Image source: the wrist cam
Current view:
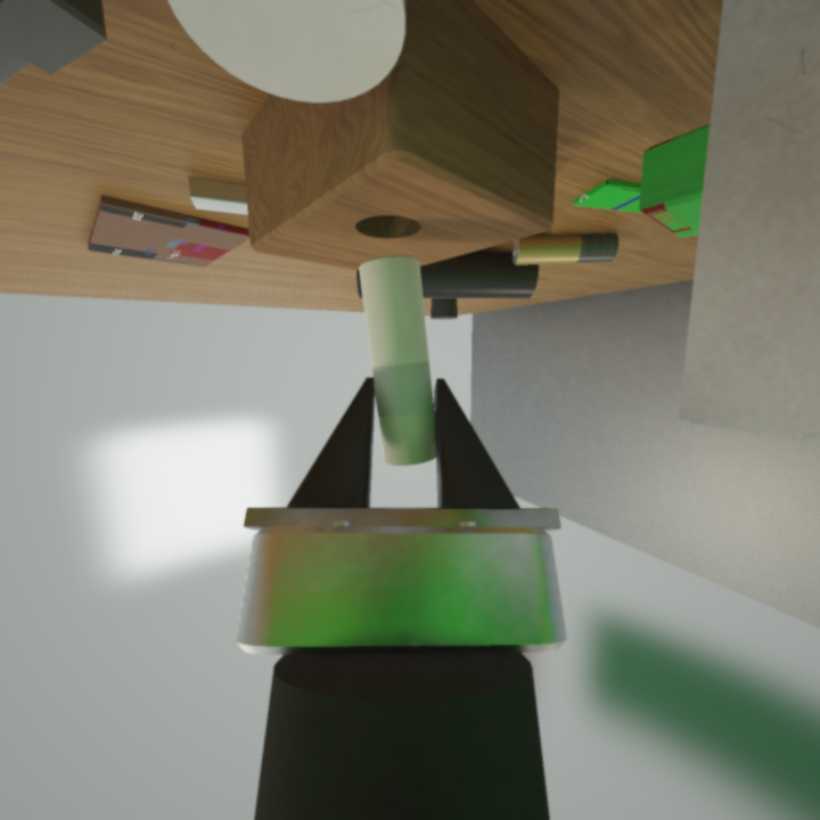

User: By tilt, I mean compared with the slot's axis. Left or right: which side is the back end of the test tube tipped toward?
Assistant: Right
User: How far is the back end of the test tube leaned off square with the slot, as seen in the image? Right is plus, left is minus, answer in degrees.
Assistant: 6°
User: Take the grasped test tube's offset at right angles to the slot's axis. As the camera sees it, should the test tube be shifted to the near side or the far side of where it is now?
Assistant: the near side
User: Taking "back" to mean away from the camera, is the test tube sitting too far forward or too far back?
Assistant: too far back
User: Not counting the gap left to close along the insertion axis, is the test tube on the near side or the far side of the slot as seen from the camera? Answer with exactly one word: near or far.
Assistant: far
